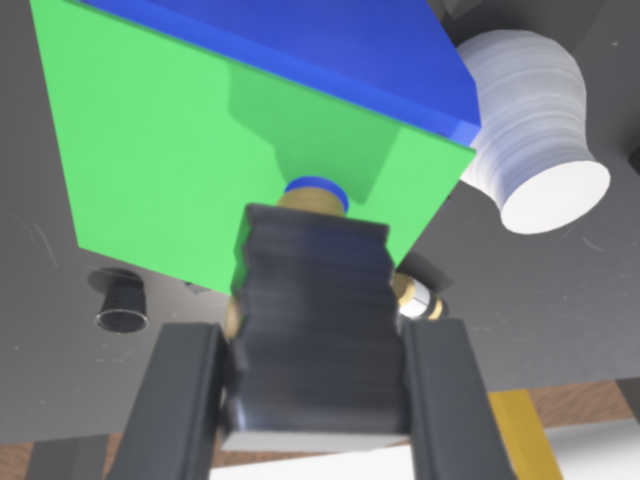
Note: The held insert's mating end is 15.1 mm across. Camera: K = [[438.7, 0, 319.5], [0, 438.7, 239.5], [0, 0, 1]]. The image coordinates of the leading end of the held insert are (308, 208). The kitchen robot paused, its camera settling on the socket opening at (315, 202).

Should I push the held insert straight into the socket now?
No. Swing the held insert's tail end 13 degrees left and 8 degrees towards the camera, pivoting on its leading end. Shift the held insert 1 mm right and 2 mm away from the camera. Then push it straight in.
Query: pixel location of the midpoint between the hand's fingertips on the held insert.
(311, 332)
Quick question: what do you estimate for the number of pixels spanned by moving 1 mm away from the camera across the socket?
3.2
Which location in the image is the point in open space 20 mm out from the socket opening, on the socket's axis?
(297, 269)
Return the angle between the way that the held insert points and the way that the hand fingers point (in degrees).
7 degrees
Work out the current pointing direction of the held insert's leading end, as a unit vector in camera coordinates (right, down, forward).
[-0.02, -0.84, 0.54]
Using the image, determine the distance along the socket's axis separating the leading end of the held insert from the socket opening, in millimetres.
4 mm
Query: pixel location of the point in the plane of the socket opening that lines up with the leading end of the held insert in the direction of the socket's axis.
(312, 195)
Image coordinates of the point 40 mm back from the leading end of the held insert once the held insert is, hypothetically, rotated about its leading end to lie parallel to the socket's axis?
(260, 378)
